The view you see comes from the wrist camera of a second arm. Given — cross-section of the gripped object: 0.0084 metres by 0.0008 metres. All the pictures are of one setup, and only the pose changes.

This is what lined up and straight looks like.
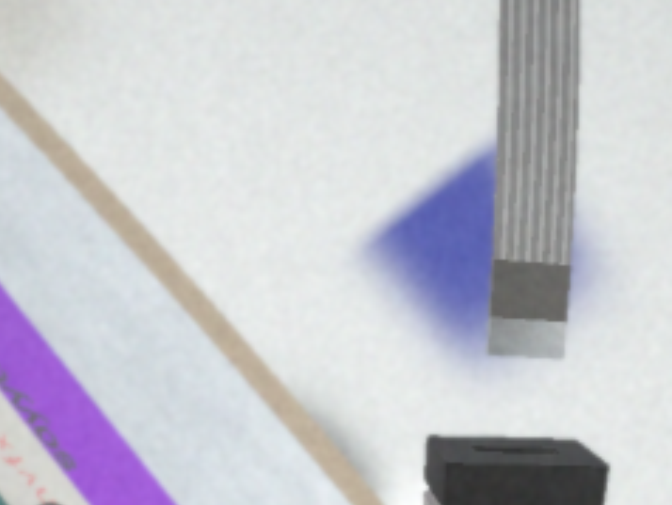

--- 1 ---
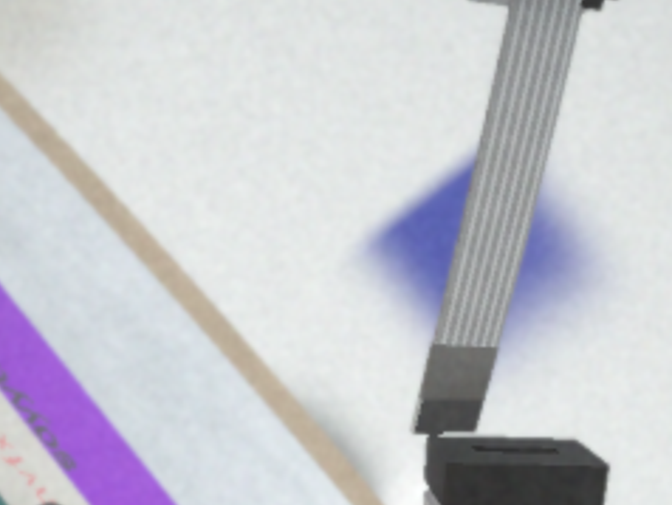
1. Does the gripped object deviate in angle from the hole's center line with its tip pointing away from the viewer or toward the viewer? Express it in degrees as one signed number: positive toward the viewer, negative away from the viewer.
-6.4
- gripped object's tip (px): (443, 431)

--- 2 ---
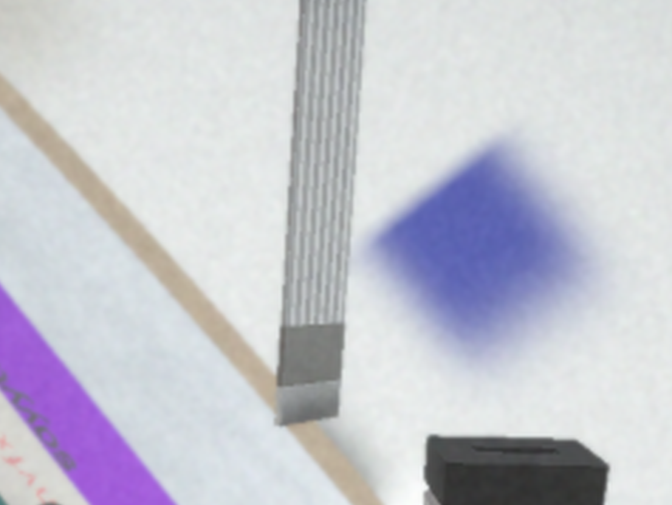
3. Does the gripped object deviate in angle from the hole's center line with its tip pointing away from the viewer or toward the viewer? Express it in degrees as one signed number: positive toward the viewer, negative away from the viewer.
0.7
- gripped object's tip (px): (307, 420)

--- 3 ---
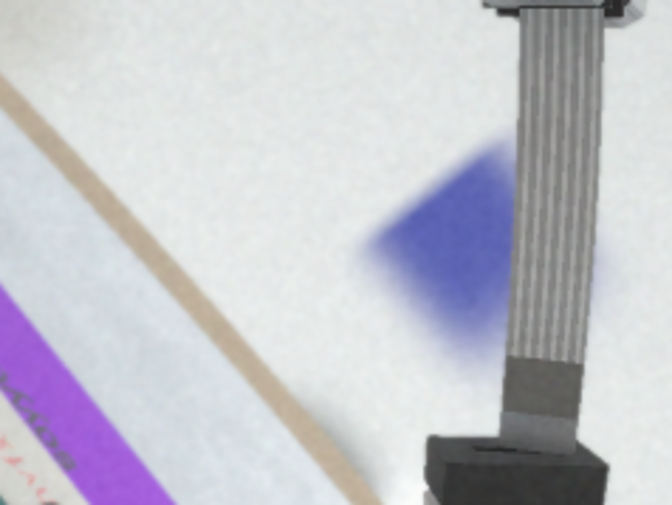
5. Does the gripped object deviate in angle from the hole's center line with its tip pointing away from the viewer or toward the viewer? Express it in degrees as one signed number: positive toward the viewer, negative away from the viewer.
-0.2
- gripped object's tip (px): (536, 450)

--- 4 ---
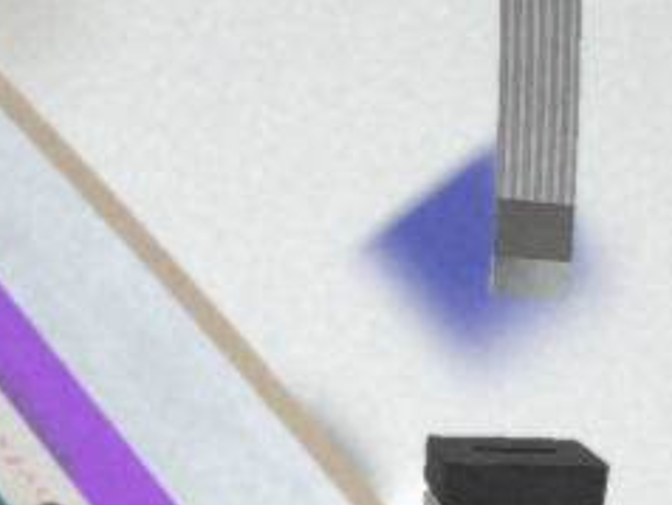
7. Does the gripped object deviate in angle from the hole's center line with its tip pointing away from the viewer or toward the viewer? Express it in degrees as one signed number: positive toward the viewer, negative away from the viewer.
0.0
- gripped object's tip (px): (529, 297)

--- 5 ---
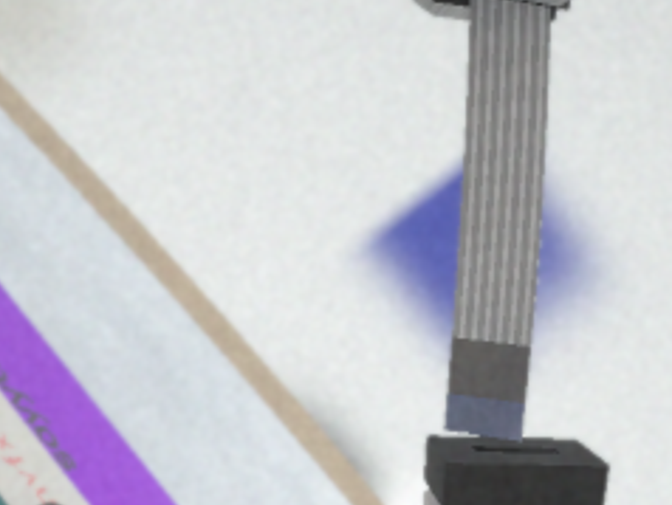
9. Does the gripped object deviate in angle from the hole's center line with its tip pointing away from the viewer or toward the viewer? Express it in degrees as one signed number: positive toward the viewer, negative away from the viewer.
6.0
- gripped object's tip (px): (482, 435)

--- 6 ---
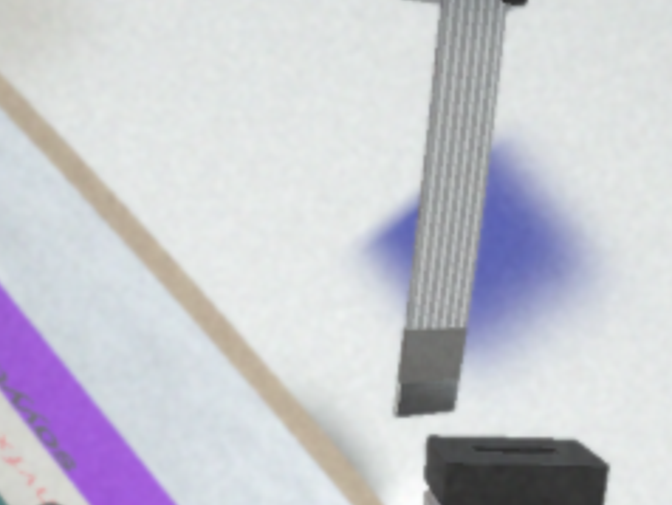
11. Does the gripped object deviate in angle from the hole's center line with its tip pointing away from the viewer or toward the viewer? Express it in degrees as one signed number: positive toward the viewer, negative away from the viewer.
-4.5
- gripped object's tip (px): (424, 413)

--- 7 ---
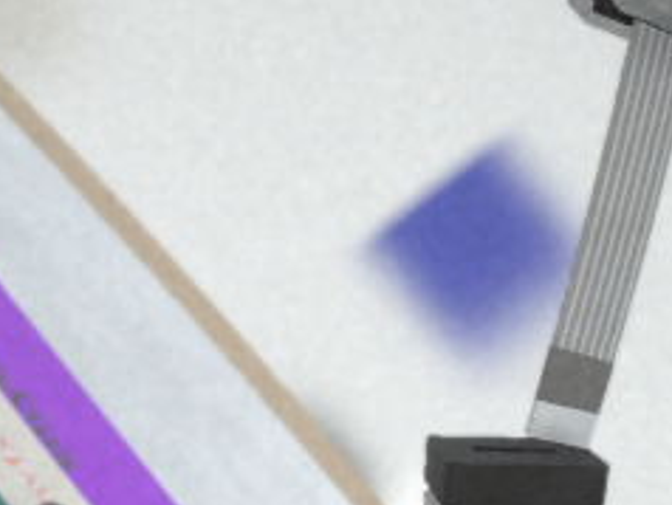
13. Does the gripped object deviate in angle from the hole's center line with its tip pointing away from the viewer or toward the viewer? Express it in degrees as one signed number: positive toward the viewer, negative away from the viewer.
5.0
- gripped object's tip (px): (556, 441)
